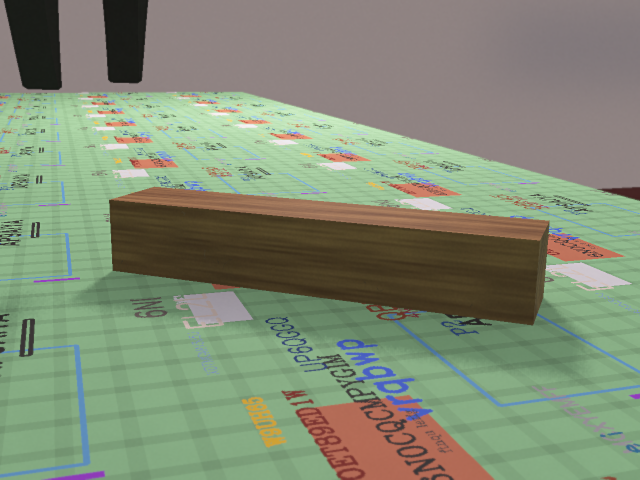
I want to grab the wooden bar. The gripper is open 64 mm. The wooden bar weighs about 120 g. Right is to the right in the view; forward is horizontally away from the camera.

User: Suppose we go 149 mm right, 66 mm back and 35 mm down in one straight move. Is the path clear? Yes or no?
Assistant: Yes
